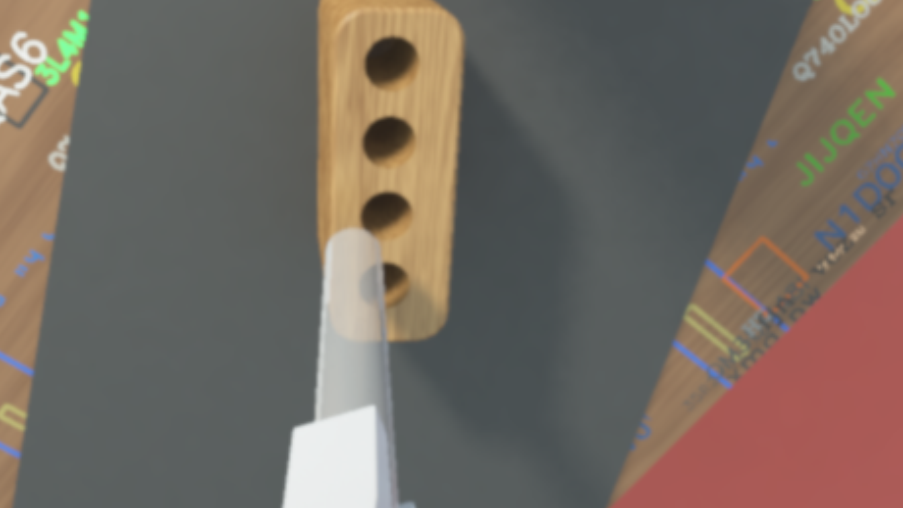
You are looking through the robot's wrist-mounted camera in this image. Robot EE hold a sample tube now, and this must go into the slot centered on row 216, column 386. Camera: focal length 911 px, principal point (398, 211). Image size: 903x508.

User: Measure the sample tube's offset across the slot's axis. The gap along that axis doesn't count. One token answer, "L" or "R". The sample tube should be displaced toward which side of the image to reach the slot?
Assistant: R
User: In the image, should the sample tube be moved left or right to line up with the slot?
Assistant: Right
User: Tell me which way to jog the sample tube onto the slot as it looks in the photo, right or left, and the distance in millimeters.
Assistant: Right, 13 millimeters
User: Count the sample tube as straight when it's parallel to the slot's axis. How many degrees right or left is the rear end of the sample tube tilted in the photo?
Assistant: 6° left.
